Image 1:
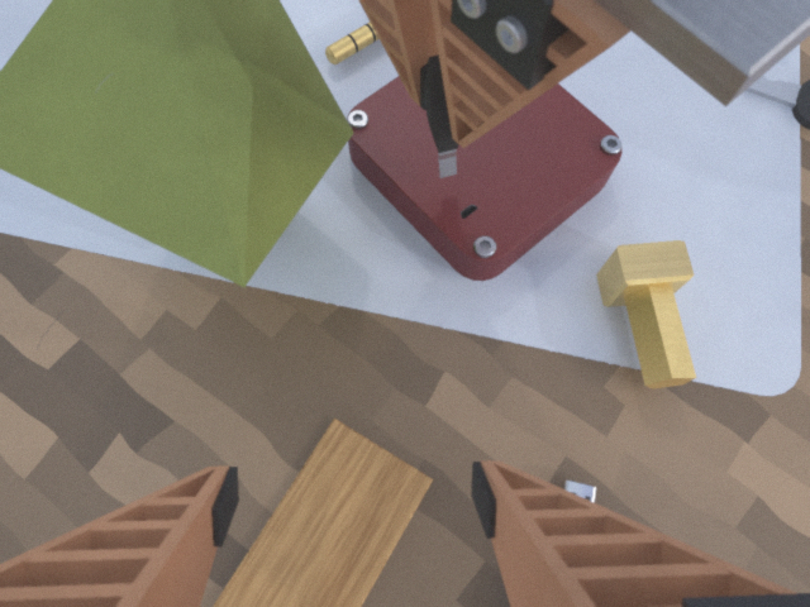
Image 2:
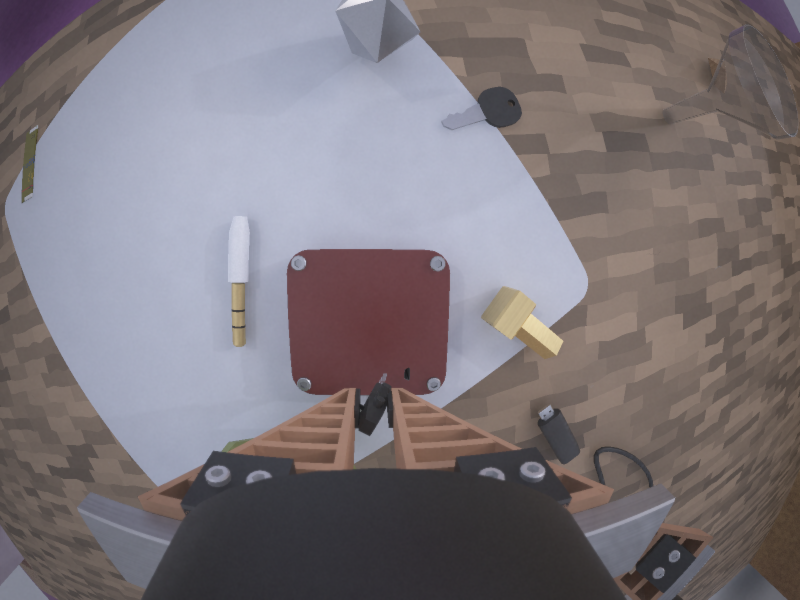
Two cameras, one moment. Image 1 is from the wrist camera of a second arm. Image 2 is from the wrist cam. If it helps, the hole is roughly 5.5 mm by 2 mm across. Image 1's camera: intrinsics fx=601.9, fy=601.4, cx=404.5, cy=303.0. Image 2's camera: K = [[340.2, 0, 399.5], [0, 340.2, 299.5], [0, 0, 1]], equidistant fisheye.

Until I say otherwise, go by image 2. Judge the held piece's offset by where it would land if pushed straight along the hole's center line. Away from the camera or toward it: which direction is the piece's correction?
Away from the camera.

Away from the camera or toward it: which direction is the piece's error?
Toward the camera.

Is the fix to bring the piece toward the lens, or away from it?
Away from the lens, 2.3 mm.

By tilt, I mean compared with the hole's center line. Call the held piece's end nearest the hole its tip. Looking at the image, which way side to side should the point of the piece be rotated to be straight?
Left

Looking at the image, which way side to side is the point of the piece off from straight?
Right

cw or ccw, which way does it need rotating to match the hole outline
ccw

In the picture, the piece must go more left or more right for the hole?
More right

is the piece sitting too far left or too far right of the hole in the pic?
too far left

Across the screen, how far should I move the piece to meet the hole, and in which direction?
10.0 mm to the right
